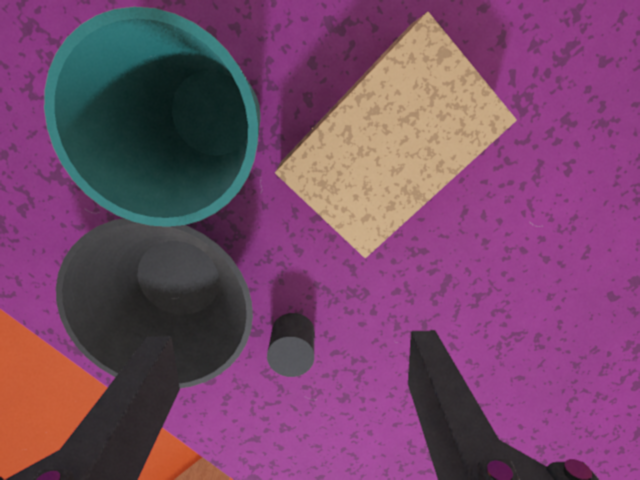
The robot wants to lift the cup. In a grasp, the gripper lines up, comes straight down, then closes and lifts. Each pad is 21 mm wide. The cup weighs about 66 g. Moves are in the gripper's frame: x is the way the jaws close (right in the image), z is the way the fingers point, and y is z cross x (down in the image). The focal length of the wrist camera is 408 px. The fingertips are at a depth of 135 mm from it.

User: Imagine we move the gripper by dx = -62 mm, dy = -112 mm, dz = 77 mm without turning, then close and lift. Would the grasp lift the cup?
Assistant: No

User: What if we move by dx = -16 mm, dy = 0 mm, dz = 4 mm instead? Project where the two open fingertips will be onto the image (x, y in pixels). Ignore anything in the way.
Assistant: (132, 357) and (358, 352)

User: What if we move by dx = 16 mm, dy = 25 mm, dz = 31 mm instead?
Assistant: (246, 367) and (428, 362)

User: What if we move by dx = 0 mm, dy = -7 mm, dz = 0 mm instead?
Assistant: (173, 346) and (409, 341)

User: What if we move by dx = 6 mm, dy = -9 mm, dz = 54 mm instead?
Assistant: (225, 271) and (397, 267)
